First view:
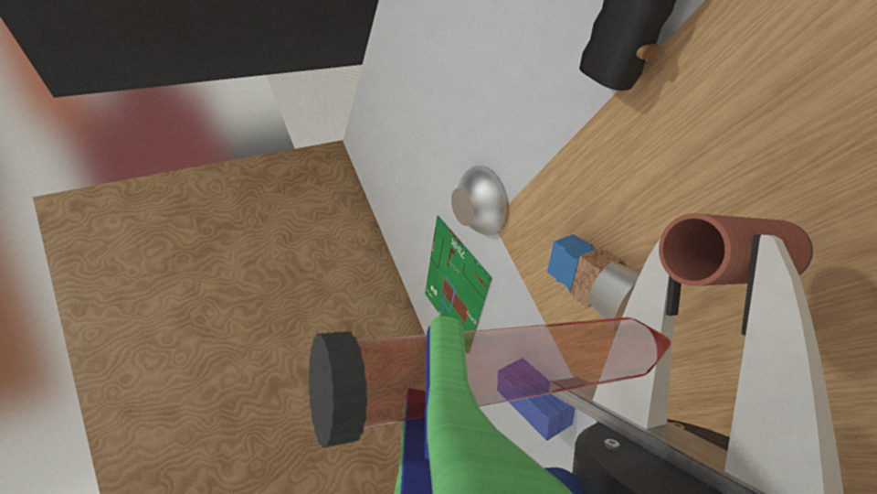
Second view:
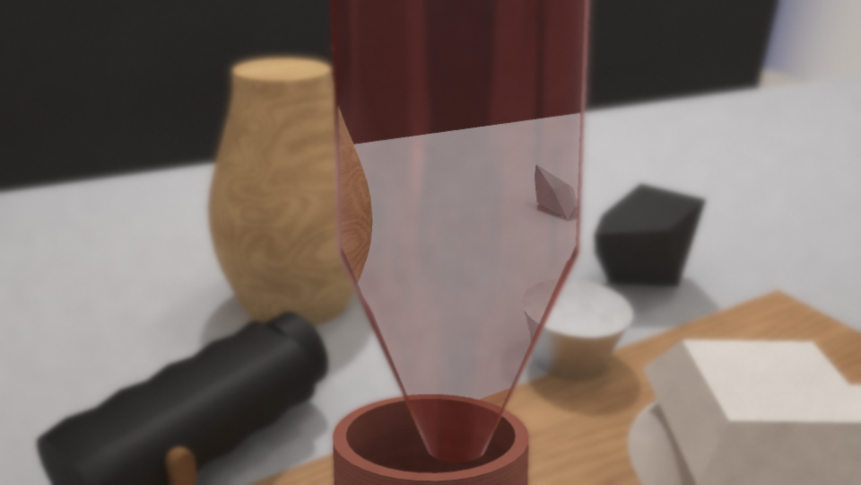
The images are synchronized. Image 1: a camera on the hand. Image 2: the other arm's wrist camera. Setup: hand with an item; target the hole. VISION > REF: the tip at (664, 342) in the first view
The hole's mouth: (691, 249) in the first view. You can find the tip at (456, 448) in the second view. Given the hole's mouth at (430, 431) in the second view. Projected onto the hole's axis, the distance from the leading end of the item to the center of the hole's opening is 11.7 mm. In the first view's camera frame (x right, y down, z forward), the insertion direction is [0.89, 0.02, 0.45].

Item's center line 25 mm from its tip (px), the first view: (606, 350)
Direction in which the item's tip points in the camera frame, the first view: [0.89, 0.02, 0.45]
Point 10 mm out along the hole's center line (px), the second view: (430, 349)
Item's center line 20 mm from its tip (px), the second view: (458, 180)
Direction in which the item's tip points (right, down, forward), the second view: [0.00, 0.99, 0.17]
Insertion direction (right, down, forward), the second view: [0.00, 0.99, 0.17]
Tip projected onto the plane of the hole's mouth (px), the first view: (688, 338)

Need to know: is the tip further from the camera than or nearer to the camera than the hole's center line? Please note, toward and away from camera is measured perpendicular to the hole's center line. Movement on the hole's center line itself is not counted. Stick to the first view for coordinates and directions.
Further

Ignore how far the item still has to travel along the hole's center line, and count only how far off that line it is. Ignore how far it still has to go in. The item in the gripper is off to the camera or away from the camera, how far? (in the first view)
Away from the camera, 5.5 mm.

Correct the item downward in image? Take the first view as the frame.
No

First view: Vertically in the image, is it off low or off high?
Low

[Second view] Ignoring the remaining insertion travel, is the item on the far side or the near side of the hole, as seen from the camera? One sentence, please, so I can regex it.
It is on the near side.

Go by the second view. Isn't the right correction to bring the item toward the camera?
No
